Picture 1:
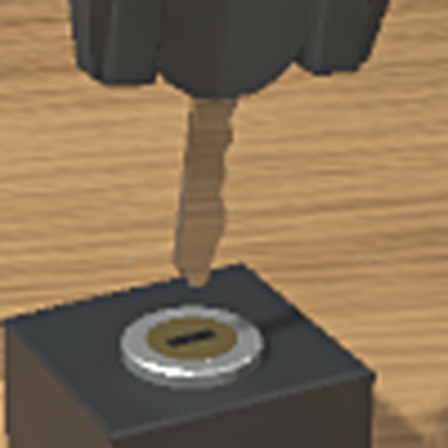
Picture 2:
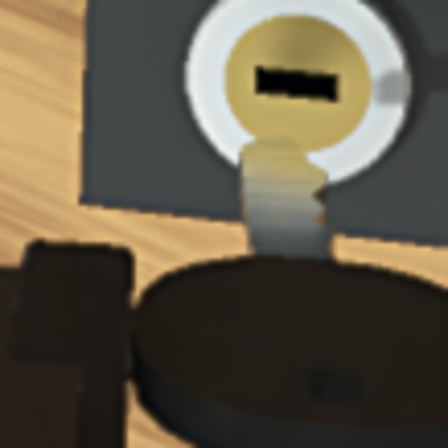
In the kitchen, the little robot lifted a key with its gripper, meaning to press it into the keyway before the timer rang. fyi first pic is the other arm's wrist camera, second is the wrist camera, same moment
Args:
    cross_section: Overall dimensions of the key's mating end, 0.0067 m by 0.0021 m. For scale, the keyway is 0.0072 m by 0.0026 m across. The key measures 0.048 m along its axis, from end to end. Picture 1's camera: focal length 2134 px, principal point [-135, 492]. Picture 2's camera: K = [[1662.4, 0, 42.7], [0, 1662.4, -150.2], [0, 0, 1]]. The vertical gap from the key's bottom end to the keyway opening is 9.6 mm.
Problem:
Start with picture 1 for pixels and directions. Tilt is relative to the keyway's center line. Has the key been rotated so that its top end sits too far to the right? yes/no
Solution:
yes
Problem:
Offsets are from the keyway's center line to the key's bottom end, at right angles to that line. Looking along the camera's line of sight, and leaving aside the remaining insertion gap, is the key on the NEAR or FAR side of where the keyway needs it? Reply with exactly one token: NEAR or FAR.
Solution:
NEAR
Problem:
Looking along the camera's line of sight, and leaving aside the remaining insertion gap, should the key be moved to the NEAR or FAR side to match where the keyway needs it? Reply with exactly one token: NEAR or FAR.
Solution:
FAR
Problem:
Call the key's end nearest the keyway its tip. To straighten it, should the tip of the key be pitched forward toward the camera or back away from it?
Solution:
The tip should be pitched back away from the camera.
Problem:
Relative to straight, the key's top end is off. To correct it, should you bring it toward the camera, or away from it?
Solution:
toward
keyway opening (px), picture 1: [191, 338]
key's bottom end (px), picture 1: [195, 283]
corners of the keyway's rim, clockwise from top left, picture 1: [163, 340], [210, 328], [219, 336], [172, 348]
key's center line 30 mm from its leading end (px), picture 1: [221, 63]
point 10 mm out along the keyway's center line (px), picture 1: [192, 273]
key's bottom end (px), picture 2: [279, 148]
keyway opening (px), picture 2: [296, 84]
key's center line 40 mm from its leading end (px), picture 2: [323, 382]
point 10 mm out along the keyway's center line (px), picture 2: [287, 126]
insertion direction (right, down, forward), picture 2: [0.22, -0.21, 0.95]
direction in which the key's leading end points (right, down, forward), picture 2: [0.08, -0.16, 0.98]
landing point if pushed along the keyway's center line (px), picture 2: [288, 106]
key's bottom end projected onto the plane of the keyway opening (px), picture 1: [194, 345]
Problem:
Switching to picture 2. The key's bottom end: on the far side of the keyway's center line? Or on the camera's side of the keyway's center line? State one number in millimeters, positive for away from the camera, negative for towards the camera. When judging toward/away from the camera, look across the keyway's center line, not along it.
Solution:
2
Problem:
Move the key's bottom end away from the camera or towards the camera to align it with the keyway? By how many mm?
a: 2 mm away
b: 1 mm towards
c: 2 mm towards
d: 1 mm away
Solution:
c
